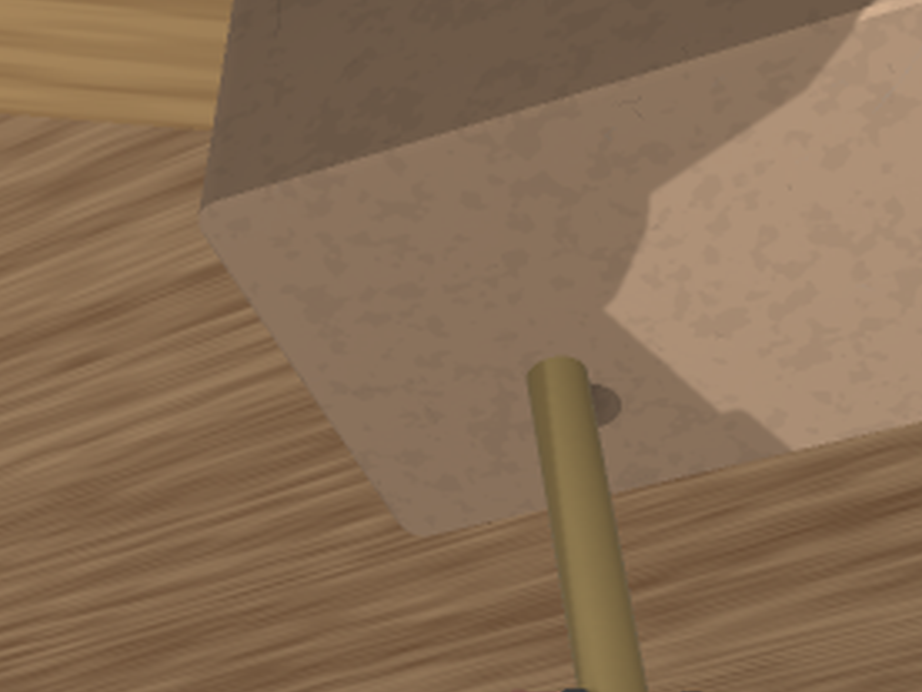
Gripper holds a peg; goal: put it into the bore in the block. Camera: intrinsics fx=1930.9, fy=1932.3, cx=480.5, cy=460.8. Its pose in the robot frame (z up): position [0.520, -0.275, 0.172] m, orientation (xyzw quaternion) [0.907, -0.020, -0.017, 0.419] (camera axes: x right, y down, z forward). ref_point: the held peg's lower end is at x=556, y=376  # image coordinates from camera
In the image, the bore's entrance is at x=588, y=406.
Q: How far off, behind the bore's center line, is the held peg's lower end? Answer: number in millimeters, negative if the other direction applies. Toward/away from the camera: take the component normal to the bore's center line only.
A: -17
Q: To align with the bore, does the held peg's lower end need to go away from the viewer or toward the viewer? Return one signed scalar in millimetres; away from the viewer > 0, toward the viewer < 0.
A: 17
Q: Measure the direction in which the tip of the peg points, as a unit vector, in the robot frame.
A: [-0.13, 0.08, -0.99]
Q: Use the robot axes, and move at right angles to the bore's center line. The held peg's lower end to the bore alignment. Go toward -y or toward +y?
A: -y
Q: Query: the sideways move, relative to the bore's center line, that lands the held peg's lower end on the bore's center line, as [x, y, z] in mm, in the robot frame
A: [2.6, -16.7, 0.0]
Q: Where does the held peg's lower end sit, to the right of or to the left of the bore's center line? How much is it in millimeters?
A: 3 mm left
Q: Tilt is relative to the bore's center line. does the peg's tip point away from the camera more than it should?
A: no
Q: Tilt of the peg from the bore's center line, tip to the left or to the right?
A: Left
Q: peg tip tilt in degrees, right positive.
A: -7.2
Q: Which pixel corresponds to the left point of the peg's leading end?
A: x=526, y=380
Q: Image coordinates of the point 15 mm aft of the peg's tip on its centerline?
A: x=583, y=527
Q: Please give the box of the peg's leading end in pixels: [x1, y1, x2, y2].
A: [526, 356, 587, 395]
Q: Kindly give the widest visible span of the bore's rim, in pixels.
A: 67
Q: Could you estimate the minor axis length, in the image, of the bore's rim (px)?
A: 45
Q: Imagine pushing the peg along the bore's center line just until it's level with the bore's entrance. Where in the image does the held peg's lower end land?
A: x=555, y=275
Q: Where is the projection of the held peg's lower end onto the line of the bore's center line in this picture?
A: x=590, y=505
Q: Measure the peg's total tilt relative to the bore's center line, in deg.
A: 8.4
